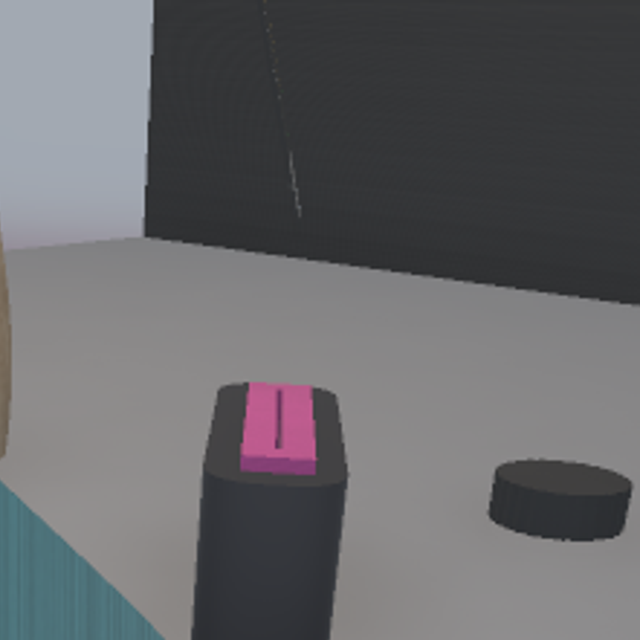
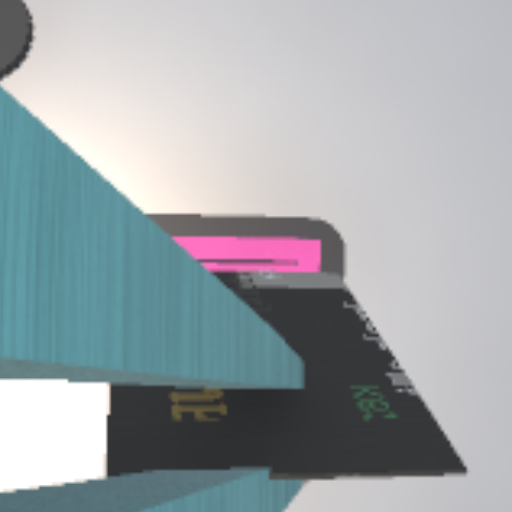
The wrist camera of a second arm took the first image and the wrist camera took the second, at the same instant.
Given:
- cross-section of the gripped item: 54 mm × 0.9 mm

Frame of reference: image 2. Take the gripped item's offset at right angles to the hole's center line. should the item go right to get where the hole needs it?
no
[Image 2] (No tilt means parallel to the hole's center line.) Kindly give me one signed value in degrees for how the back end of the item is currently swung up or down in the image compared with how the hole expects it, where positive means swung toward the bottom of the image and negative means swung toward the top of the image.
+16°
